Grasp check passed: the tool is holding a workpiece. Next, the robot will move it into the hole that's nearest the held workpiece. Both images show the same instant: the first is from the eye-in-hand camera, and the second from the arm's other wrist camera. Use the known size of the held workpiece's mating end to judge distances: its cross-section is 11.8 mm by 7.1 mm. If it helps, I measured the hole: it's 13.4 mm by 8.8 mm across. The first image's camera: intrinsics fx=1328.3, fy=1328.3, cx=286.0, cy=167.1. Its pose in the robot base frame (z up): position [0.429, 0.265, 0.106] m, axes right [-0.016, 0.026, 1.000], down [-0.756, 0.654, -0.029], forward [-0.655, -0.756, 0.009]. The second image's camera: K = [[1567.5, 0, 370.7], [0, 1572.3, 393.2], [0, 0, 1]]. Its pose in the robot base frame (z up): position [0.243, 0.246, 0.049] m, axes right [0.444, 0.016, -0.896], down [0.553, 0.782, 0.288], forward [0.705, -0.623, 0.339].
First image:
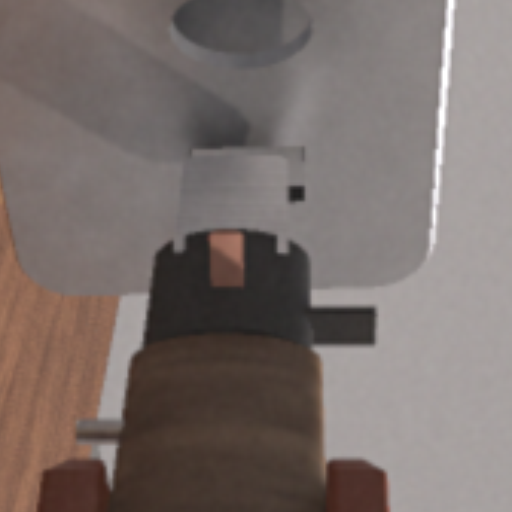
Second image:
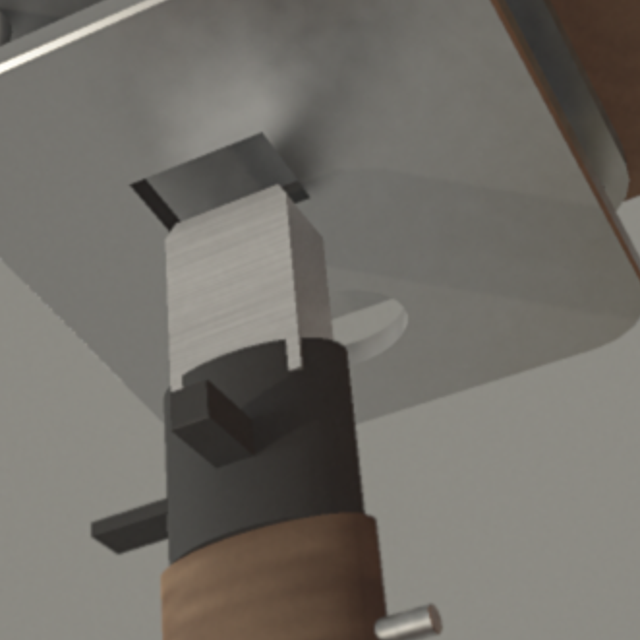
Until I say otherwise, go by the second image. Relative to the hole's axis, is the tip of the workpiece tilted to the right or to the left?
Left
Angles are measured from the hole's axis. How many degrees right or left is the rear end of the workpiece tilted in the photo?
5° right.
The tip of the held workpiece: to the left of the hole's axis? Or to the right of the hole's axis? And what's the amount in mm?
Right, 2.2 mm
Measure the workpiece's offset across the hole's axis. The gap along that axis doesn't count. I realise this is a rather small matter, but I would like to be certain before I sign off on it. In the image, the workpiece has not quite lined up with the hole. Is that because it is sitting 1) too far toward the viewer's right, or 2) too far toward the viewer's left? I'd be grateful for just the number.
1
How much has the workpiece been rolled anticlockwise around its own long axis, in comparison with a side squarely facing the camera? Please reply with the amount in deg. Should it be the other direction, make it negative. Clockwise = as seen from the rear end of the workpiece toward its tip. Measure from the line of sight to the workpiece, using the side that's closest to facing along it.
26
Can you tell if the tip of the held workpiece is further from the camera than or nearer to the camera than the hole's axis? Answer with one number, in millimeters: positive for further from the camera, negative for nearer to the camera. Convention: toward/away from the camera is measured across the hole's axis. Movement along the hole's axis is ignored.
1.1
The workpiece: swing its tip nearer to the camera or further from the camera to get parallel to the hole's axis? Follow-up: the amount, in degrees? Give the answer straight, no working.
Further, 6 deg
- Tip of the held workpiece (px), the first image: (237, 177)
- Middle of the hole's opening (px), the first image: (248, 176)
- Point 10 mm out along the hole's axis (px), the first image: (248, 234)
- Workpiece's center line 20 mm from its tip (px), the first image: (230, 284)
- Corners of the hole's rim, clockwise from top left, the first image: (189, 149), (304, 146), (305, 201), (194, 204)
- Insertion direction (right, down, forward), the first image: [-0.03, -0.65, 0.76]
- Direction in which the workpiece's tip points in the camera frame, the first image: [0.00, -0.55, 0.84]
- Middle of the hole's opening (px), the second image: (220, 191)
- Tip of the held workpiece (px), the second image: (243, 223)
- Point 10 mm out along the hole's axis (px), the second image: (215, 274)
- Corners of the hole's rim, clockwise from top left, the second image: (128, 184), (262, 131), (310, 198), (181, 246)
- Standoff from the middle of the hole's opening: 2.6 mm
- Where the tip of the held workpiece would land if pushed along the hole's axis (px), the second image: (244, 202)
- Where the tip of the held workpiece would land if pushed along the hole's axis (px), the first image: (237, 162)
